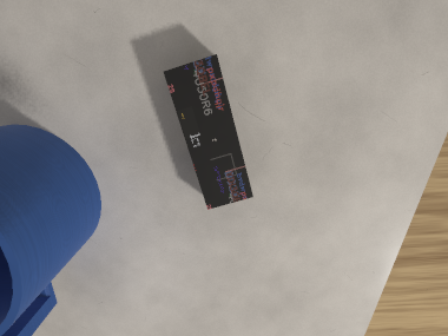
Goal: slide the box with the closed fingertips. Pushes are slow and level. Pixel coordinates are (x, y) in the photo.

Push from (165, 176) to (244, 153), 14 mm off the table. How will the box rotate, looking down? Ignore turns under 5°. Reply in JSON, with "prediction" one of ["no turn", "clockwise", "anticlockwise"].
{"prediction": "anticlockwise"}
